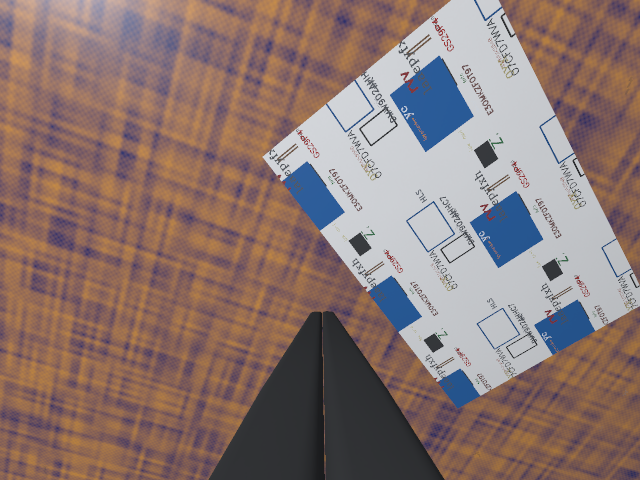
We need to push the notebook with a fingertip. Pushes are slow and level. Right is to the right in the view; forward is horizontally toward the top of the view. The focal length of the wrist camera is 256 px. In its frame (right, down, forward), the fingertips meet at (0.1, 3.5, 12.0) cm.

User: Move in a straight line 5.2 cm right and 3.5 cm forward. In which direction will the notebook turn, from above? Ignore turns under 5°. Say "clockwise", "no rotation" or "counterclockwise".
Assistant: no rotation

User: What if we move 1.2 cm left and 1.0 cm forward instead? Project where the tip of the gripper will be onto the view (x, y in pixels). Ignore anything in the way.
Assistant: (296, 295)

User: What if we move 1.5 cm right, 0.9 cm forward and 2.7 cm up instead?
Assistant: (365, 330)

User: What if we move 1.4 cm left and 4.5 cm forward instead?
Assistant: (290, 219)

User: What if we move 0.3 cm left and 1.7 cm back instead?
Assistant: (315, 346)

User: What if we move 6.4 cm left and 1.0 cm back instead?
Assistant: (187, 335)

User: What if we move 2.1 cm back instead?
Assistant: (322, 354)
